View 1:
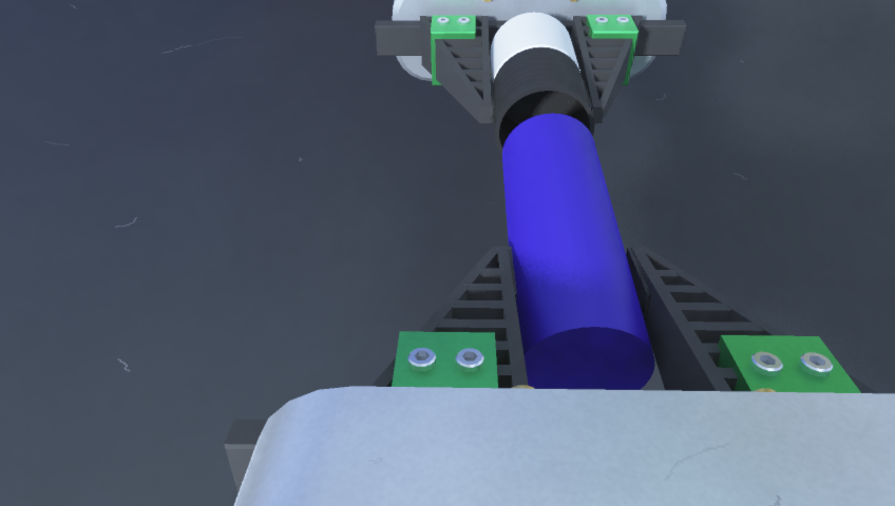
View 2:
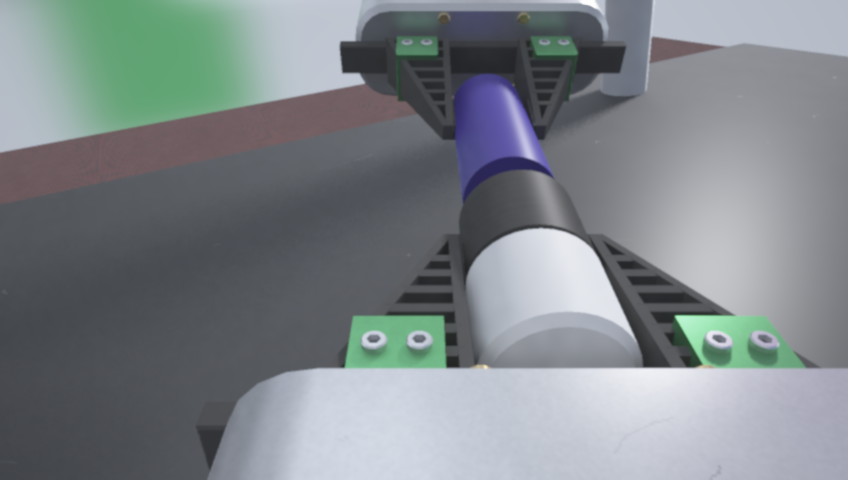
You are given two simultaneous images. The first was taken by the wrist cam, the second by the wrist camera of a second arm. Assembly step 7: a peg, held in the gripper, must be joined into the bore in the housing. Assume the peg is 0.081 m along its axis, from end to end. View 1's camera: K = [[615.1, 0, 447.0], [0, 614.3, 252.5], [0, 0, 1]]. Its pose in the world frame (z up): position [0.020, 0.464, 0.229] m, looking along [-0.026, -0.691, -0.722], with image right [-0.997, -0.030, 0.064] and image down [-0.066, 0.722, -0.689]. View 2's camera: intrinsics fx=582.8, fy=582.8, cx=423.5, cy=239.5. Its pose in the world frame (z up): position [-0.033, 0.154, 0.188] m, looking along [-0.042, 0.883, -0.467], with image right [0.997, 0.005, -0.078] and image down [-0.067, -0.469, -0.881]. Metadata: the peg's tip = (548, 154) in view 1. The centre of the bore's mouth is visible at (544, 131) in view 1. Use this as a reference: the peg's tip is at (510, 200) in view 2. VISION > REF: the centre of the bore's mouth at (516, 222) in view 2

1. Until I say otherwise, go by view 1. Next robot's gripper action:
It's lined up and straight, so guide it straight in.
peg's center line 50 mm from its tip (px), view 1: (567, 267)
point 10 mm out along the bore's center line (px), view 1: (547, 148)
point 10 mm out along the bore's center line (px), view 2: (511, 205)
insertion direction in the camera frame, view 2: [0.00, 0.53, -0.85]
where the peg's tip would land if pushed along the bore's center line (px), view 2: (516, 222)
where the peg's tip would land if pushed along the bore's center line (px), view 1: (544, 131)

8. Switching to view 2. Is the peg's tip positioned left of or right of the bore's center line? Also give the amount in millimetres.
0.0 mm
